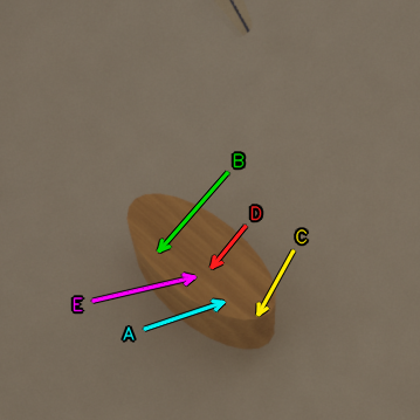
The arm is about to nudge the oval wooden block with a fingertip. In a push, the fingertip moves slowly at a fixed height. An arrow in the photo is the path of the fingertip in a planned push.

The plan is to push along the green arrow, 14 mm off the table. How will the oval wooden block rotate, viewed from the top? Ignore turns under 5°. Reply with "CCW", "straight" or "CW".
CCW
